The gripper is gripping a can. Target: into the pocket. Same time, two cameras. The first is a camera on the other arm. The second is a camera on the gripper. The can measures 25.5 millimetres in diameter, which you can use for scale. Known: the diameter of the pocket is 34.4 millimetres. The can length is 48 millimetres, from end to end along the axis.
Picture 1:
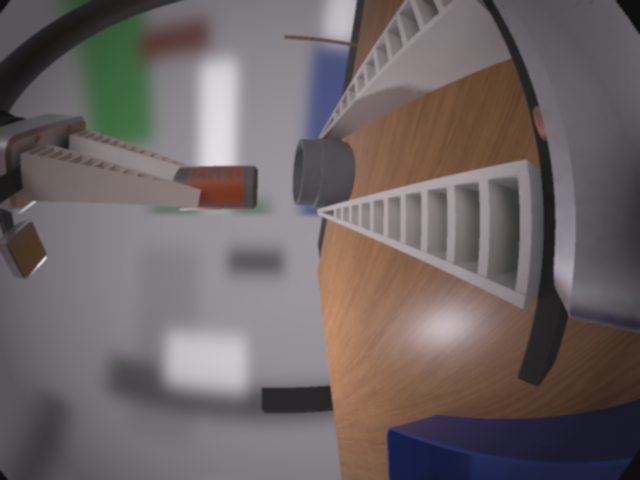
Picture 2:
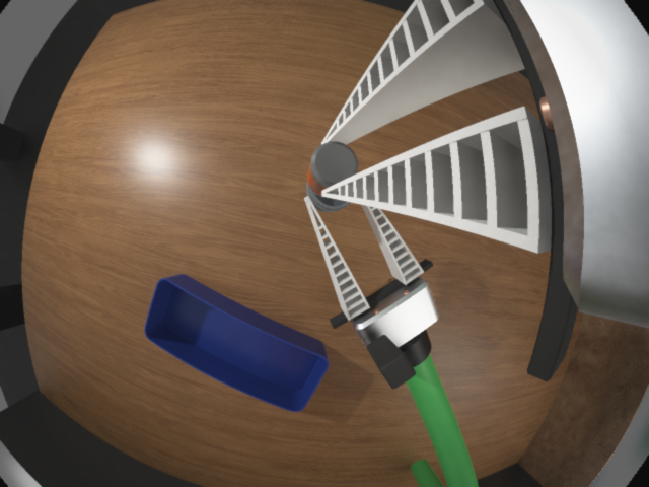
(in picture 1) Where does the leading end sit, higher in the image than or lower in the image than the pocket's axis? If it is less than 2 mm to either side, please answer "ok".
Lower

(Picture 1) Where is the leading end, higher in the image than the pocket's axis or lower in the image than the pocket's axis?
Lower

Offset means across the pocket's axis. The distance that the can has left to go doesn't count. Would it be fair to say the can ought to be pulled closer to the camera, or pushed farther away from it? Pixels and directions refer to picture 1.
pulled
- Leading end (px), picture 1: [257, 187]
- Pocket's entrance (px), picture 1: [297, 171]
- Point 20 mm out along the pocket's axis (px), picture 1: [262, 169]
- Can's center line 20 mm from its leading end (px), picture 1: [223, 187]
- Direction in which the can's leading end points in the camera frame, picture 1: [0.98, 0.00, 0.21]
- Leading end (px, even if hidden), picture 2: [324, 179]
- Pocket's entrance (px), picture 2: [333, 185]
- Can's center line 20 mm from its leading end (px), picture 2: [328, 173]
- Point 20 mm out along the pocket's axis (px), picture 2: [339, 181]
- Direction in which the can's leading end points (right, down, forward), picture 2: [-0.09, -0.08, 0.99]
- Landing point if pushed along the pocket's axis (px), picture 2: [320, 184]
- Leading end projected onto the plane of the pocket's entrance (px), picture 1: [295, 189]

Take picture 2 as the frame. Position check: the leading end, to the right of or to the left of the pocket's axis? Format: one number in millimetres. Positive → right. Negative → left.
-10.8
